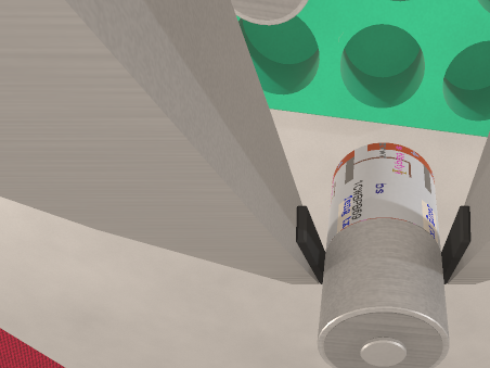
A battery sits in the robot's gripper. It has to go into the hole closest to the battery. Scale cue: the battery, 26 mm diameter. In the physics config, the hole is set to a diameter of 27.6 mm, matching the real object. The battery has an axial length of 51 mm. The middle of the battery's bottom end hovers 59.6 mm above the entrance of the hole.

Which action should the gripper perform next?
It's lined up and straight, so push it straight in.
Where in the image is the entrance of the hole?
(382, 68)
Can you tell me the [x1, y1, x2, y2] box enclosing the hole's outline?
[340, 24, 424, 108]
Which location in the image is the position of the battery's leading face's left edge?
(332, 186)
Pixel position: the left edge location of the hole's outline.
(340, 69)
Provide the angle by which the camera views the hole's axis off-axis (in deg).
27°
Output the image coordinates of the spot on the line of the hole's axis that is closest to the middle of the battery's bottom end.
(383, 186)
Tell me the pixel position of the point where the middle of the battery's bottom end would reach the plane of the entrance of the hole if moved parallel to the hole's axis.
(382, 68)
